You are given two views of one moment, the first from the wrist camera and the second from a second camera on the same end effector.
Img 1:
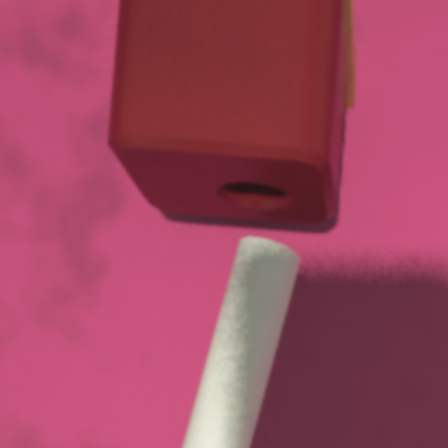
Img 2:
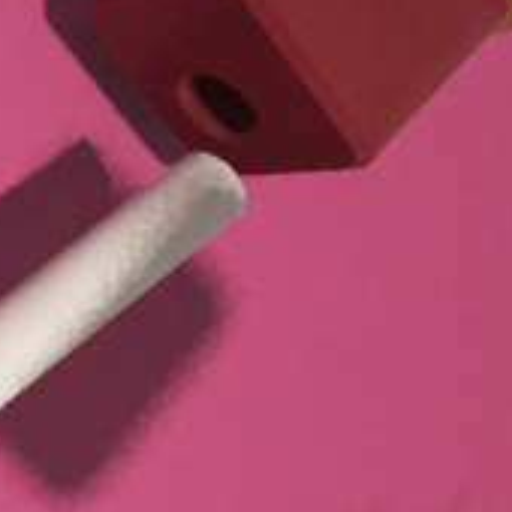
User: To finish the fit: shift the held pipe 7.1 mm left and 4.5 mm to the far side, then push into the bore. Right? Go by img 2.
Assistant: No. Tilt the held pipe's rear end 7 degrees right and 8 degrees to the far side, pivoting on its tip. Then make that move, and push it straight in.
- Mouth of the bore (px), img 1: (255, 196)
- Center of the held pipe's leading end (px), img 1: (270, 251)
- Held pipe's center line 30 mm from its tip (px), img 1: (226, 410)
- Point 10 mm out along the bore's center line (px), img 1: (250, 249)
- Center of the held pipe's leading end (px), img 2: (212, 185)
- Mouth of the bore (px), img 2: (216, 109)
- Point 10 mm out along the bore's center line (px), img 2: (172, 155)
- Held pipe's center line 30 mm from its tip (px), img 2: (59, 306)
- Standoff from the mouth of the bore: 12.1 mm
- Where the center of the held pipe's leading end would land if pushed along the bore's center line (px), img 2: (267, 127)
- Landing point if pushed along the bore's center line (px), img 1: (275, 184)
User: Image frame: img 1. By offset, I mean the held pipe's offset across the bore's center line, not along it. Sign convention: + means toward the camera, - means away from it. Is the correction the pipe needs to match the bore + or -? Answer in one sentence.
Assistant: The correction is -.
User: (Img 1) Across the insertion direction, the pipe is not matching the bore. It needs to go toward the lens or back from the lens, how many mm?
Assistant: Back from the lens, 7.6 mm.
